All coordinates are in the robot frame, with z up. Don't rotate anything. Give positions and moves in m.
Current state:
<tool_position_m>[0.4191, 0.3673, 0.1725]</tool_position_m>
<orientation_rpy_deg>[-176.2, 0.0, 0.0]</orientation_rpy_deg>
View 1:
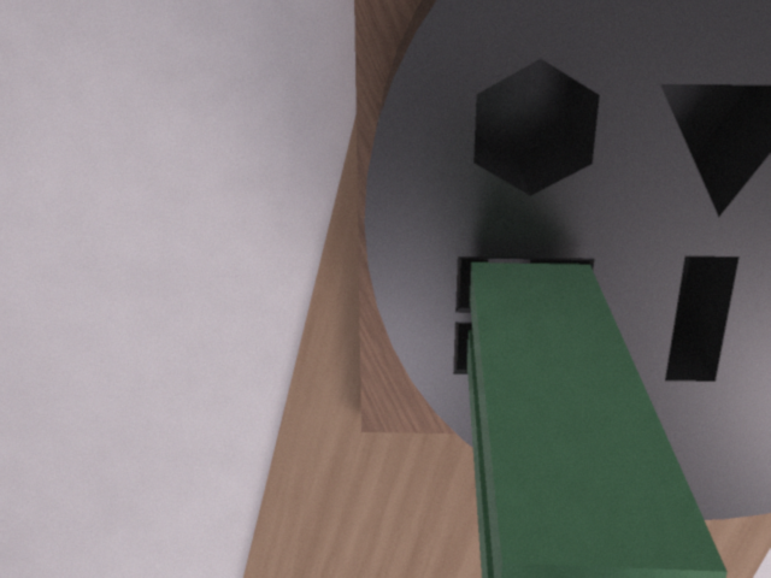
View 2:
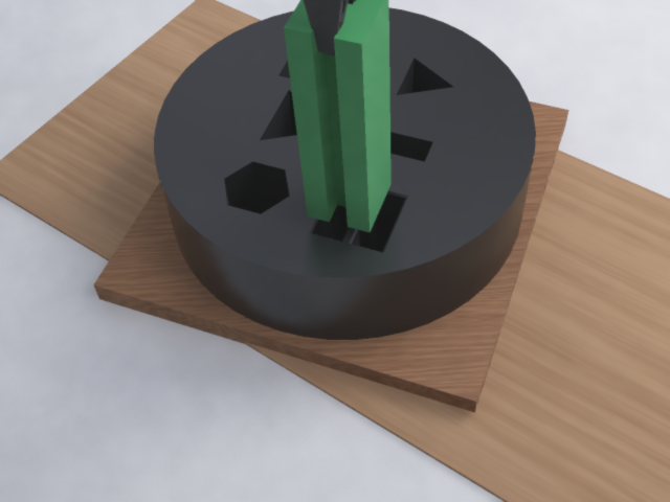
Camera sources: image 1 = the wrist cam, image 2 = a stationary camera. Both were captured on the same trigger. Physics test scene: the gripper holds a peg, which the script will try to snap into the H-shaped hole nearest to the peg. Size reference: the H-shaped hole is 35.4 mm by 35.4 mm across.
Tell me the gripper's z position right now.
0.1725 m
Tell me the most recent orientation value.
[-176.2, 0.0, 0.0]
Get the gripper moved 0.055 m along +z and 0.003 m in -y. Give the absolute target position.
[0.4191, 0.3643, 0.2275]
